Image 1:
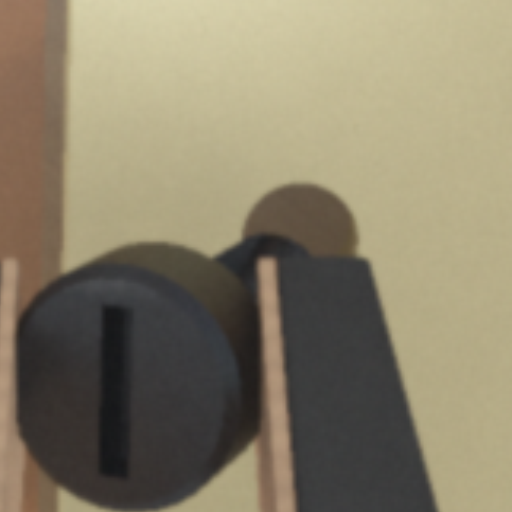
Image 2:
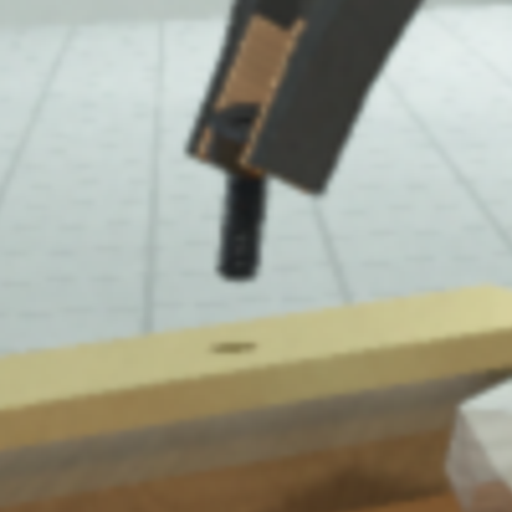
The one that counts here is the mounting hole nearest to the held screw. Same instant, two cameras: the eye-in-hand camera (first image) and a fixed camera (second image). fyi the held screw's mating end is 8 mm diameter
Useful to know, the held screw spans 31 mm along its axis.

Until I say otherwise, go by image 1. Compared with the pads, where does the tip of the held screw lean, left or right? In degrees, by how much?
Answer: 21 deg right
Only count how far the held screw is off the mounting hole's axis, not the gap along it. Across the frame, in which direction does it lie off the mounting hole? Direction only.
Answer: left
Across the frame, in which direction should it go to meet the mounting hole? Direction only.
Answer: right
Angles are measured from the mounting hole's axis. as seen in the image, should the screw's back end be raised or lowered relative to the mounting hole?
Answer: it should be lowered.
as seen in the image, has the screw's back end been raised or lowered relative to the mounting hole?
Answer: it's been raised.
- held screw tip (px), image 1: (272, 284)
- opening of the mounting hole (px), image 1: (300, 240)
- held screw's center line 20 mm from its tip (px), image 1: (177, 349)
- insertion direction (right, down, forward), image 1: [0.01, -0.12, 0.99]
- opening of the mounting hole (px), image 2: (233, 347)
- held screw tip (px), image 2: (237, 272)
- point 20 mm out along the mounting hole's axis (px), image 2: (227, 238)
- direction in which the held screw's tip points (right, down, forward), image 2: [-0.15, 0.89, 0.43]
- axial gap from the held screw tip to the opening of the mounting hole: 14.0 mm
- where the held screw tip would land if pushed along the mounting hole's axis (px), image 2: (241, 350)
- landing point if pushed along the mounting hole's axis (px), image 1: (261, 239)
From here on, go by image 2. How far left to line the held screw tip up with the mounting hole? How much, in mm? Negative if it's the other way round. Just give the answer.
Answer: 1.4
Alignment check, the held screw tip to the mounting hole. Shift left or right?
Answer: left
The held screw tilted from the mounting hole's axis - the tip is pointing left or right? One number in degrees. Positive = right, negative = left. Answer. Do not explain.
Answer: -8
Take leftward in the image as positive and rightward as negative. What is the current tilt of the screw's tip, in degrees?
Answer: 8°
